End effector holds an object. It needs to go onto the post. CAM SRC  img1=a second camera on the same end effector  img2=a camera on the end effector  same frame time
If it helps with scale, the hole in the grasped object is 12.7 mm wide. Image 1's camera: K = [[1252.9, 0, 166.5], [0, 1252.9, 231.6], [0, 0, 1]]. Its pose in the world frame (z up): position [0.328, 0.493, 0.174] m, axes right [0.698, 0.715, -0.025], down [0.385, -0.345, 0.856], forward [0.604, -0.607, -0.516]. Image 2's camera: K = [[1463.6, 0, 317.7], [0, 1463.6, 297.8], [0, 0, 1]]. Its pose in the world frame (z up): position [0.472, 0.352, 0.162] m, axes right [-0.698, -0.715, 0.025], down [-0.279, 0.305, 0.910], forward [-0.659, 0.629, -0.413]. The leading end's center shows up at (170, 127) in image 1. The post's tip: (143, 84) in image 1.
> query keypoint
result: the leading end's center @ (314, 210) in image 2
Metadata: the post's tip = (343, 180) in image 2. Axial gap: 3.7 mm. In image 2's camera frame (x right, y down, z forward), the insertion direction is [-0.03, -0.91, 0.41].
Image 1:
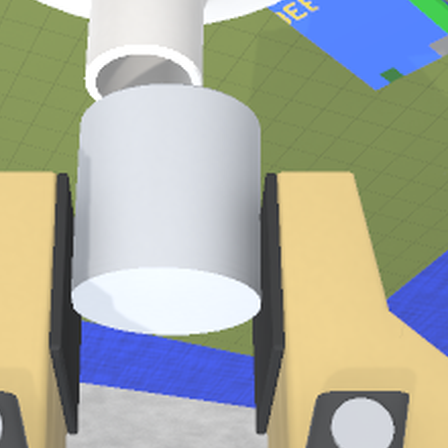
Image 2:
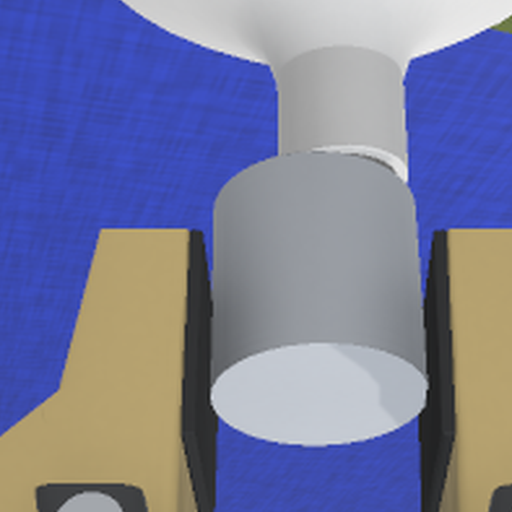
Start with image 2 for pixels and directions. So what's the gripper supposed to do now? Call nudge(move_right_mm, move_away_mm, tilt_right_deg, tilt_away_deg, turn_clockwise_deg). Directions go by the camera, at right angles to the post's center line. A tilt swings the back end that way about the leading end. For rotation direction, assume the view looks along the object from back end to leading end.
nudge(2.5, 1.7, 0, 7, 0)
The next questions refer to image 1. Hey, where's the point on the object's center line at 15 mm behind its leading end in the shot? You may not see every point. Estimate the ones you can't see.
(166, 276)
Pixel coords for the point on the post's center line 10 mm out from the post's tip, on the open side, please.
(139, 173)
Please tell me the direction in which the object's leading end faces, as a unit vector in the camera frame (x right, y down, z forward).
[0.03, -0.91, 0.40]
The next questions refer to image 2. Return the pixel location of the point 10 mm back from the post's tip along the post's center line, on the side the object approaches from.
(347, 286)
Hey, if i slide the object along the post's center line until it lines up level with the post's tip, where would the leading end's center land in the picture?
(313, 171)
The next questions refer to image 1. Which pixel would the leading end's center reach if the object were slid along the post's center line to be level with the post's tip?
(171, 95)
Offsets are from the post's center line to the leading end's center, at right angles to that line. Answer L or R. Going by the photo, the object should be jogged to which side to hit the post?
L
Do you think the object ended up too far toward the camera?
No
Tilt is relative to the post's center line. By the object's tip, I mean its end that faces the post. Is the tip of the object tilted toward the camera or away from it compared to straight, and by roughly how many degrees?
Toward the camera, 7°
